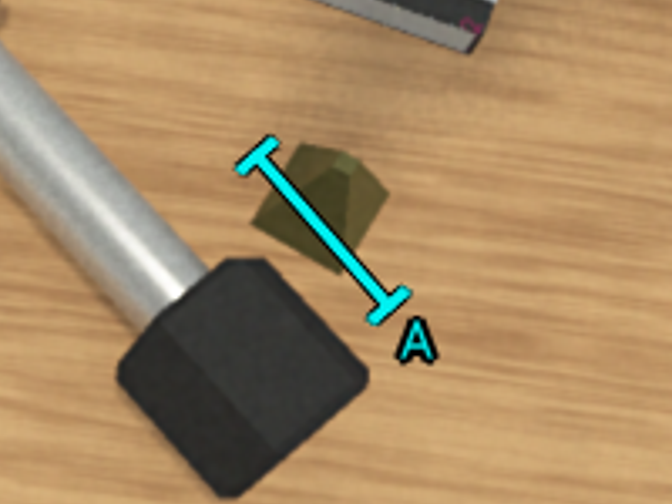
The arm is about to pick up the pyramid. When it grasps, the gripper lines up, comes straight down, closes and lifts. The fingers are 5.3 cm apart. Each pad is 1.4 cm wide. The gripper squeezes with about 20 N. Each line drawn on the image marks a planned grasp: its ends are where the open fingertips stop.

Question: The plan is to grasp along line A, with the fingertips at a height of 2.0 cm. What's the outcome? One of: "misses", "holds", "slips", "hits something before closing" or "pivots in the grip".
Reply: slips
